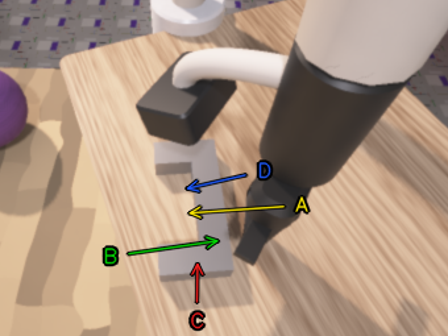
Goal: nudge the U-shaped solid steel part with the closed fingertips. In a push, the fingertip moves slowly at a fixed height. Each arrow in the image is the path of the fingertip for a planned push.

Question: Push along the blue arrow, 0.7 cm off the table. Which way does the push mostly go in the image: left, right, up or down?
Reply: left

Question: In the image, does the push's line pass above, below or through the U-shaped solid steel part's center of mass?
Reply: Above it

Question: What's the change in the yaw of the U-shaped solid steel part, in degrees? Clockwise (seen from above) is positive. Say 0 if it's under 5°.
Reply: -28
